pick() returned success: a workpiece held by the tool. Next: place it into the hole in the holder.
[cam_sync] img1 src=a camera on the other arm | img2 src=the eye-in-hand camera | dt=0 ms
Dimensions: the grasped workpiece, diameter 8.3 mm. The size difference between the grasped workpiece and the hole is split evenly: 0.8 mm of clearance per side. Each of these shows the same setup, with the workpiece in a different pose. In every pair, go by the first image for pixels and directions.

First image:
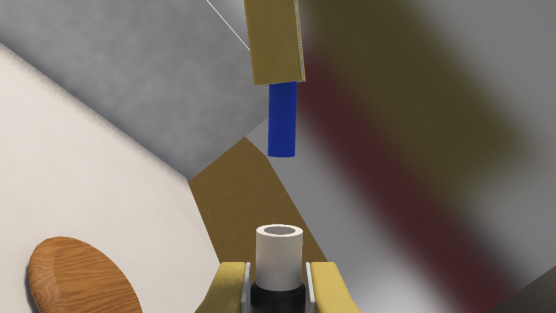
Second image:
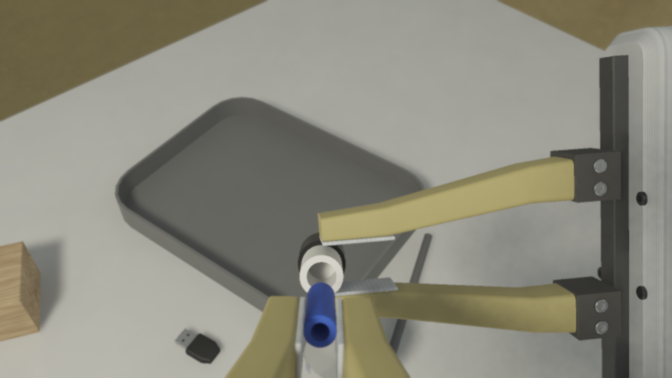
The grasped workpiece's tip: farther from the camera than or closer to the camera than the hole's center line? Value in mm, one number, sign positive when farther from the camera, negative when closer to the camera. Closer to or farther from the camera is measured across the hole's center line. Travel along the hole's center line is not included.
0.0

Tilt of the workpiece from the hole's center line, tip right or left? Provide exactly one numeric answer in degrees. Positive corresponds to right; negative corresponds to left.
0

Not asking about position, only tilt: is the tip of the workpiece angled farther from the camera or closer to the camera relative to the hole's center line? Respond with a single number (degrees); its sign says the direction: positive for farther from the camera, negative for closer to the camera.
0

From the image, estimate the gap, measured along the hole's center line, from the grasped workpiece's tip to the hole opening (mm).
23.2 mm

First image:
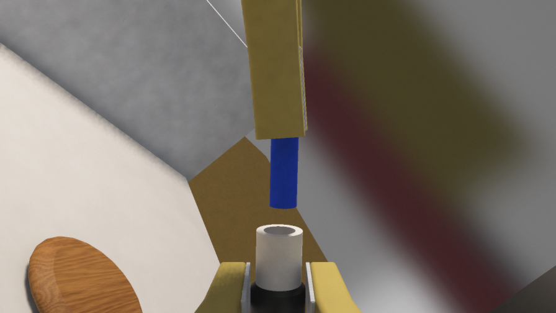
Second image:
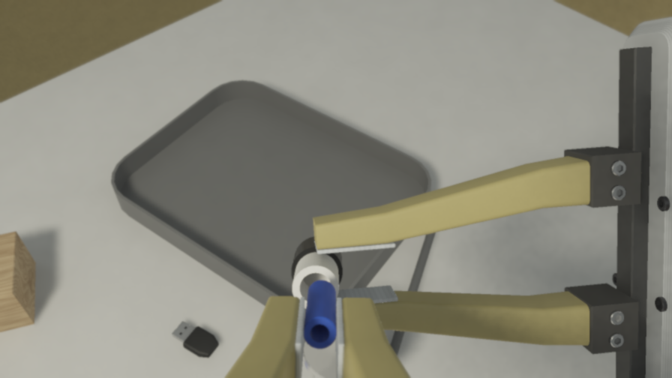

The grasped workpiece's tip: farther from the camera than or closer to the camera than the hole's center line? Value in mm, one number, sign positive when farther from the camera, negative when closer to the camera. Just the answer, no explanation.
-2.1

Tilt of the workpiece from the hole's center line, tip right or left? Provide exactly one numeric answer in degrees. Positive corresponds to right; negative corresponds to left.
0

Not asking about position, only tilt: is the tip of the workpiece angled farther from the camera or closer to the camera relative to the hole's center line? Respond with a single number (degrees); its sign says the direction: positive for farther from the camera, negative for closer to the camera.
0

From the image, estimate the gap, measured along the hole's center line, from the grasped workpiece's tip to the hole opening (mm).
8.2 mm

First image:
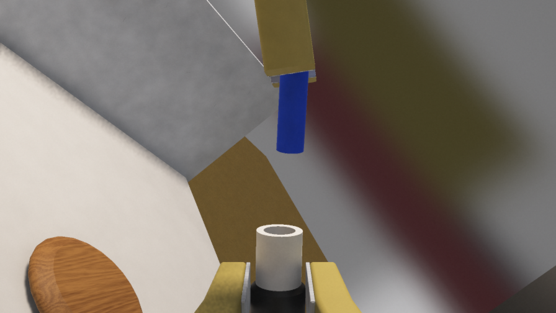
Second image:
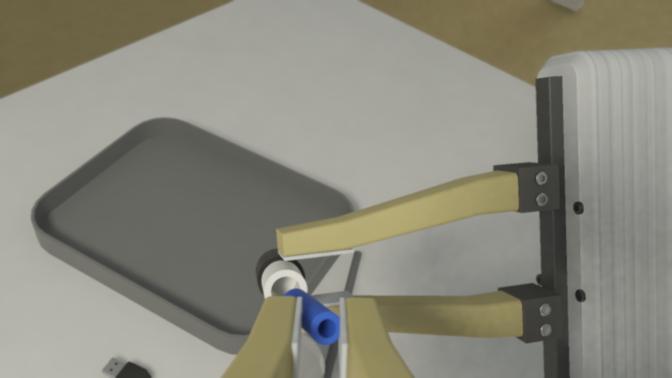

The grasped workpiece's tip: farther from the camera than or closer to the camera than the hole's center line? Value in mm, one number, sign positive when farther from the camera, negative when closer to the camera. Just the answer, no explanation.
-0.9

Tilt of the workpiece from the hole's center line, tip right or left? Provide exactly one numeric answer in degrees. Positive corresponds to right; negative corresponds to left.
-2

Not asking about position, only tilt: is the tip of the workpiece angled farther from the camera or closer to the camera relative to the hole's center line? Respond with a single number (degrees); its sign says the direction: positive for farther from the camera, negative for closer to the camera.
9

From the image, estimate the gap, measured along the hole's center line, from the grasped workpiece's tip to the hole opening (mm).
25.0 mm

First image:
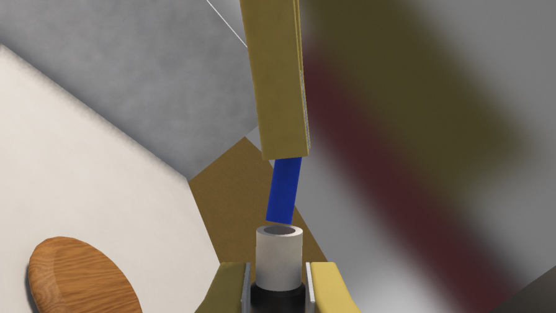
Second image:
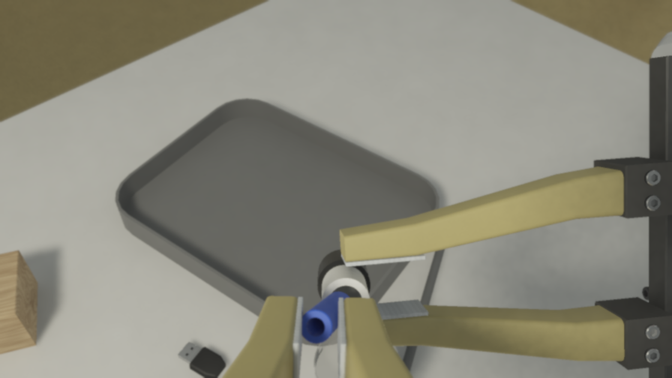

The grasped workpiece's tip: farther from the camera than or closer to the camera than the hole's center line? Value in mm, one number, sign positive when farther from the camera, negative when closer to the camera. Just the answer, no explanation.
2.2

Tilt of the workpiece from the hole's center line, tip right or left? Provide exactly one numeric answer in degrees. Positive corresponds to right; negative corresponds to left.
-8

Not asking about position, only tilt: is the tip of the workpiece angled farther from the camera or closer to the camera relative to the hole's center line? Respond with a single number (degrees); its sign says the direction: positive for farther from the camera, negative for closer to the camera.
-11

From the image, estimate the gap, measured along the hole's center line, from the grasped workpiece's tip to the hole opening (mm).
2.0 mm
